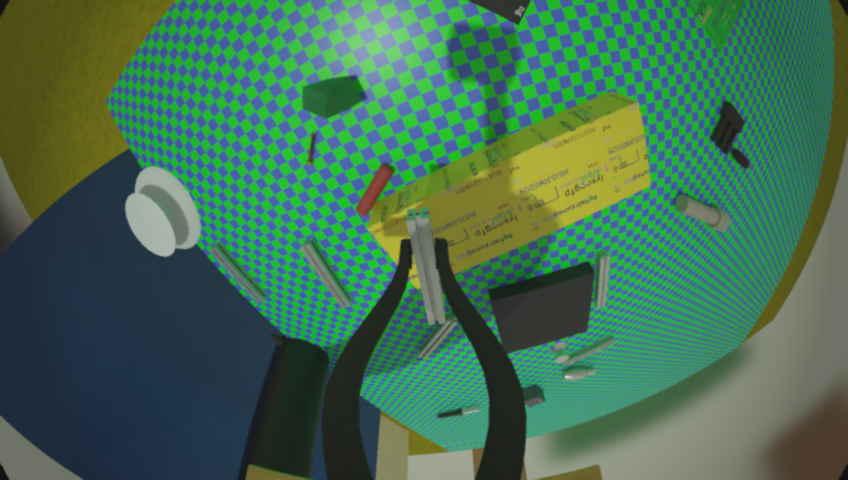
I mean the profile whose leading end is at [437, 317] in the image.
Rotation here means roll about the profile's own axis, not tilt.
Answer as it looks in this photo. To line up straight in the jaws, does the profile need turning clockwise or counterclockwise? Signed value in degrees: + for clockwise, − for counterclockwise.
0
